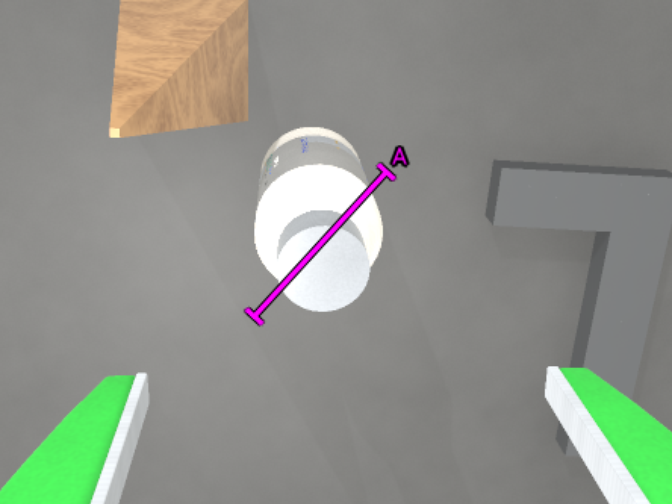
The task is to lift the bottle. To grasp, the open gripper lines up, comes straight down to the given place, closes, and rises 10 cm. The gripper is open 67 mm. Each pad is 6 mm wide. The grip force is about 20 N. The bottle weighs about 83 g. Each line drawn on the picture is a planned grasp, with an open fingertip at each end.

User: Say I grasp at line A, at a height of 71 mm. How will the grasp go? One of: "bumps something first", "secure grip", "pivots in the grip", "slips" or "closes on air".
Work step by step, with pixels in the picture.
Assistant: Open fingertips: (254, 316) and (386, 171)
Way in: clear.
The fingers overlap it by 22 mm from their tips.
Width at the pads: 35 mm
Once gripped, the pads press on it about 30° from head-on.
Weight: about 83 g
Center of mass: (315, 209), 1 mm horizontally from the middle of where it's gripped
The pads can hold that.
Answer: secure grip
